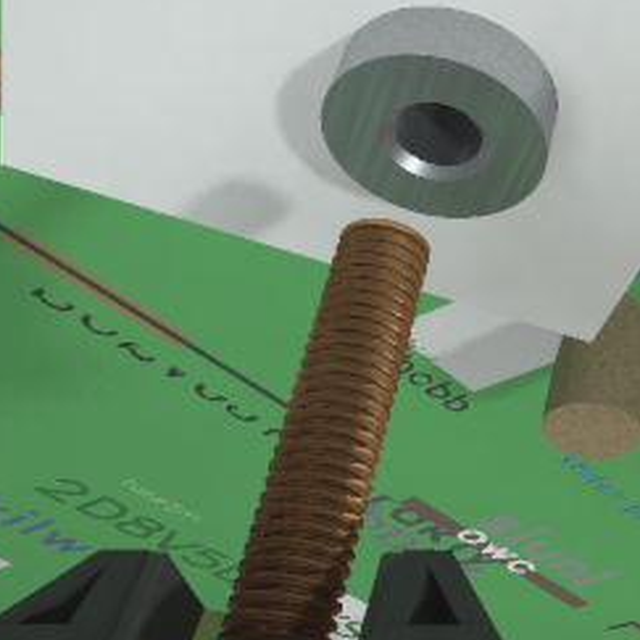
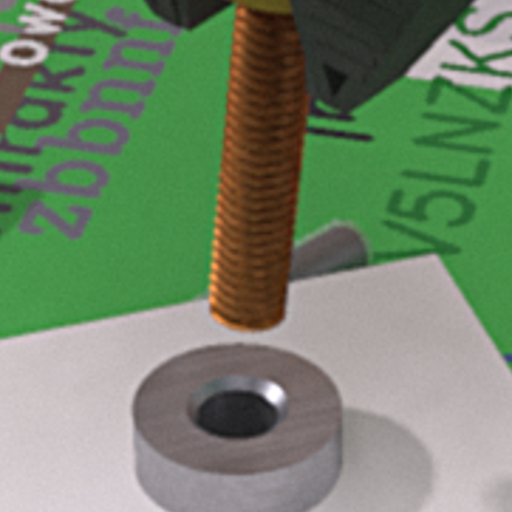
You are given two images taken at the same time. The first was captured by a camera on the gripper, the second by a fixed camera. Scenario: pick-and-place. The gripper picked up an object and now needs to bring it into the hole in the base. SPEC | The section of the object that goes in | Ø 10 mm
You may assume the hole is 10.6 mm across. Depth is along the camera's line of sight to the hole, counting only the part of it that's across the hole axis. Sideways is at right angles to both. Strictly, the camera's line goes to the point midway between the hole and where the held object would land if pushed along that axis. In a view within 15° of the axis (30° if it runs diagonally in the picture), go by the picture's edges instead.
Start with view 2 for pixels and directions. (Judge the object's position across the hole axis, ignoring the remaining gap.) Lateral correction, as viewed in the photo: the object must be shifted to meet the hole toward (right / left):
Left
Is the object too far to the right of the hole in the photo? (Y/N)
Y
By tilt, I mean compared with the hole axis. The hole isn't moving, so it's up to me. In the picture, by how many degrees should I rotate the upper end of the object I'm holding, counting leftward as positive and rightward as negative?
5°
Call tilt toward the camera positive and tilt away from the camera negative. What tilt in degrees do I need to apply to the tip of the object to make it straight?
-4°
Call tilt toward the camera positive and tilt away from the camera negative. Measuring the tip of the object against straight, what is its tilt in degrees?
+4°
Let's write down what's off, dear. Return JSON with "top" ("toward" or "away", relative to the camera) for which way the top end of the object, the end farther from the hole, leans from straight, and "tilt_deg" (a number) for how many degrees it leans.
{"top": "away", "tilt_deg": 4}
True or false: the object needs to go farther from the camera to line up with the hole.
True
